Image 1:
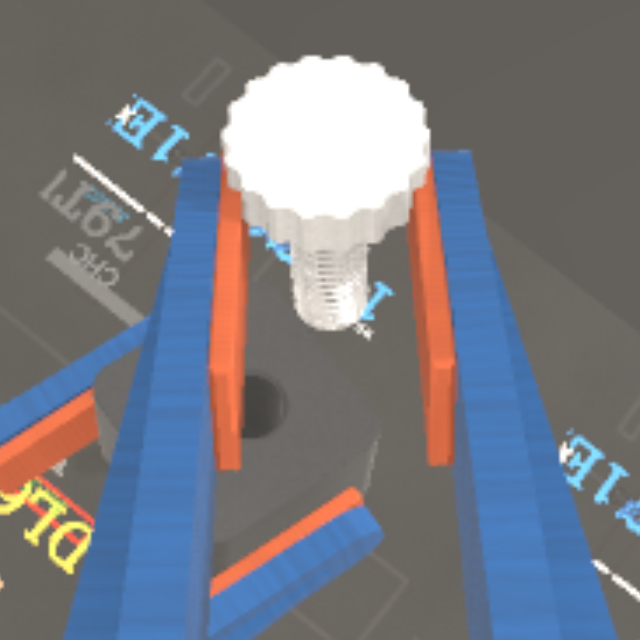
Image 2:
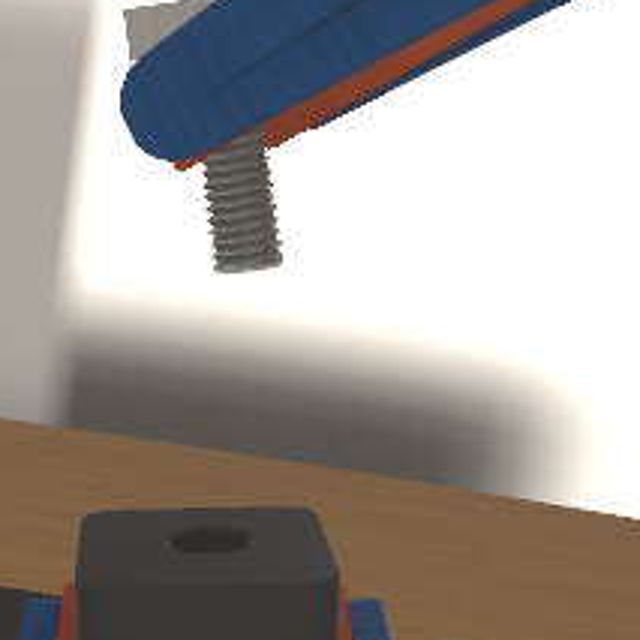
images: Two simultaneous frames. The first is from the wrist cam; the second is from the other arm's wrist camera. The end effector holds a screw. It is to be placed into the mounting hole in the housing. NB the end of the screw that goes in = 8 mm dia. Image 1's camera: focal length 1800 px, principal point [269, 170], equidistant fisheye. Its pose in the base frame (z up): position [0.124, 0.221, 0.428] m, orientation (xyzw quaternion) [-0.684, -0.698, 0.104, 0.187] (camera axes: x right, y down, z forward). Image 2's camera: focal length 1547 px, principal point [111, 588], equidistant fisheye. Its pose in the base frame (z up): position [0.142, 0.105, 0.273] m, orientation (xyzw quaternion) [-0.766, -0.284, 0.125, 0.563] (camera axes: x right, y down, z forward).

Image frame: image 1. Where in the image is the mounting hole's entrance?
[248, 404]
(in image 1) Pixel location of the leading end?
[330, 299]
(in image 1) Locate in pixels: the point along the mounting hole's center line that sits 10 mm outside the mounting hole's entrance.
[249, 369]
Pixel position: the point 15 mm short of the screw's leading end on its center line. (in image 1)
[328, 219]
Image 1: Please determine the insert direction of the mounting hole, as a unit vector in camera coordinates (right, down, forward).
[-0.03, 0.52, 0.85]
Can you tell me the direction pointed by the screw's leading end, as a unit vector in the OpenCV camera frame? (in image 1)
[0.04, 0.59, 0.81]
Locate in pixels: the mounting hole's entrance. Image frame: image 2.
[208, 539]
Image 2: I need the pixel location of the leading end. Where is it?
[249, 267]
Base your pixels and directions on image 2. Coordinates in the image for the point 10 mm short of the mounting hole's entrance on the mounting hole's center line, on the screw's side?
[207, 448]
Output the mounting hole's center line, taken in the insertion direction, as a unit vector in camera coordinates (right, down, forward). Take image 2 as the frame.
[0.03, 0.94, 0.34]
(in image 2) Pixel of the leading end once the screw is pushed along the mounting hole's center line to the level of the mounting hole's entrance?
[250, 520]
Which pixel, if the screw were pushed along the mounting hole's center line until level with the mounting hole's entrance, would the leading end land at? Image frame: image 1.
[317, 407]
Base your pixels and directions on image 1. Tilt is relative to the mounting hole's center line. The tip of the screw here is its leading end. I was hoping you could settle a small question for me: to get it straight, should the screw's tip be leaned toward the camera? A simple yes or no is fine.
No
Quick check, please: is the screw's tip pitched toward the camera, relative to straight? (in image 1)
Yes
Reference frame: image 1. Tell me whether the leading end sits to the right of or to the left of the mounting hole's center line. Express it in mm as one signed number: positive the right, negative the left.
8.2
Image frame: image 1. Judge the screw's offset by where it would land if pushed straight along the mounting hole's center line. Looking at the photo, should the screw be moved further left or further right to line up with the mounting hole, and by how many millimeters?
Further left, 8.2 mm
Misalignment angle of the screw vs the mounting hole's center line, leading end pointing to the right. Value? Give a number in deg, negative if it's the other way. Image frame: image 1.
4
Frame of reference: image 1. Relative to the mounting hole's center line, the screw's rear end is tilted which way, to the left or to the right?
left
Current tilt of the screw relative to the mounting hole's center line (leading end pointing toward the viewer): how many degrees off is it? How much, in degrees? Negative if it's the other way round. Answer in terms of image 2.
-1
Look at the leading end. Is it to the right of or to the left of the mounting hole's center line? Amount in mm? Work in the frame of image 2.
right, 4.6 mm
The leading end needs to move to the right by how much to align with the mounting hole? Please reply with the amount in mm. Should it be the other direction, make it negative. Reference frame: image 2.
-4.6
